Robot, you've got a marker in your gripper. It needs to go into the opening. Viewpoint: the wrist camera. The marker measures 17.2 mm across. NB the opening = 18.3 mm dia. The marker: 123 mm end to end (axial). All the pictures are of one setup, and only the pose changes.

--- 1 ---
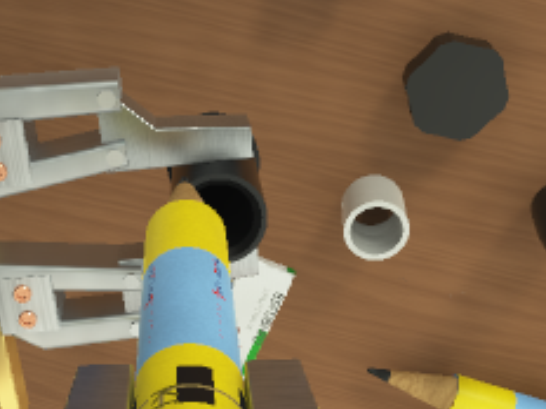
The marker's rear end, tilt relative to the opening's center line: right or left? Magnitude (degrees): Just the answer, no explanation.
0 degrees
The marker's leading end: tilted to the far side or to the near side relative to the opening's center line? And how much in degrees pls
1 degree to the near side
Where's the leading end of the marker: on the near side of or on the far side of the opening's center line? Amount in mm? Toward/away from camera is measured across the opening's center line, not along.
11.7 mm to the near side
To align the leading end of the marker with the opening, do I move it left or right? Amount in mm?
8.1 mm right
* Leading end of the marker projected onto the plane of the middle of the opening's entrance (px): (184, 178)

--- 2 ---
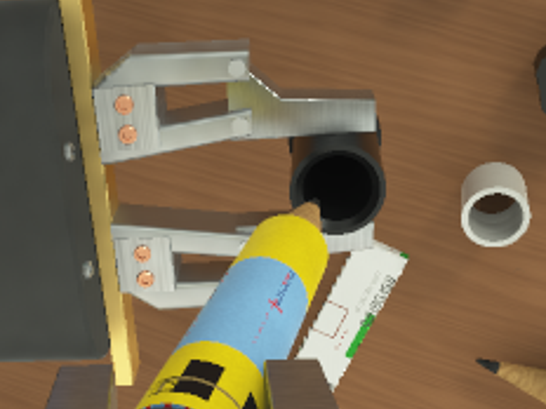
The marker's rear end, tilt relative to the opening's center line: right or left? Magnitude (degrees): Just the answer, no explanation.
10 degrees left
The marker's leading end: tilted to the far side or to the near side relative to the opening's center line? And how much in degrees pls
2 degrees to the far side
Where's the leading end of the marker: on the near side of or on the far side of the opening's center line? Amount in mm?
3.4 mm to the near side
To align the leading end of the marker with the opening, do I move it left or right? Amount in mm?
5.5 mm right
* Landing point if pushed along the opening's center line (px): (315, 179)
